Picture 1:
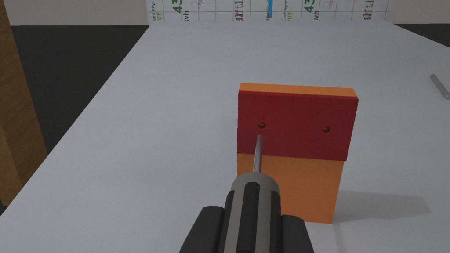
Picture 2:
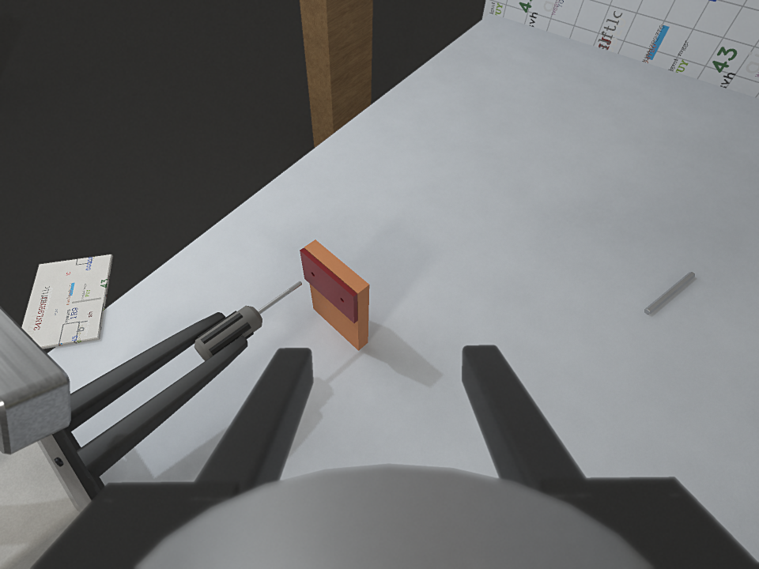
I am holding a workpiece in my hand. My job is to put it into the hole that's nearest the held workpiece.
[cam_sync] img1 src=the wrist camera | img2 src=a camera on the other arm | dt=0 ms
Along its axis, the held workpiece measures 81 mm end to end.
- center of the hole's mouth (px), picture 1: (262, 125)
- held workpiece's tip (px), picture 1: (260, 136)
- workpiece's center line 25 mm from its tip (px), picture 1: (257, 167)
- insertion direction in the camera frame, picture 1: [0.13, -0.47, 0.87]
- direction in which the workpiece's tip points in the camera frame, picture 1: [0.13, -0.47, 0.87]
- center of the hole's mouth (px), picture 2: (312, 274)
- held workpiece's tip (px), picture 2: (301, 282)
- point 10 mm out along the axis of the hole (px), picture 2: (301, 282)
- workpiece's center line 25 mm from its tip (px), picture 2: (272, 303)
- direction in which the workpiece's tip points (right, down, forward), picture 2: [0.71, -0.56, 0.44]
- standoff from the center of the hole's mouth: 10.5 mm
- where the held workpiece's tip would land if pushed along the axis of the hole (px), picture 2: (312, 274)
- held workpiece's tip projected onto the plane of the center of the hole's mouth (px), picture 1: (261, 126)

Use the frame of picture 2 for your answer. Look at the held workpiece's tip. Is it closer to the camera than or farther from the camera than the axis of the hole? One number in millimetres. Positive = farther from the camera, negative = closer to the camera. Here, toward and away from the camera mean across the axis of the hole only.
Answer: 0.6

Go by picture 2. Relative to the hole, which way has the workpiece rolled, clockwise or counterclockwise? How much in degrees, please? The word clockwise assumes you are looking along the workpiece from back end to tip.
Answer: Can't tell exactly from this view: probably between 37° clockwise and 3° counterclockwise. I'd look again from closer, or from another side.

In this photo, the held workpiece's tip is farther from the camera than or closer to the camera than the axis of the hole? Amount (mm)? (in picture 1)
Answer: 0.5 mm farther
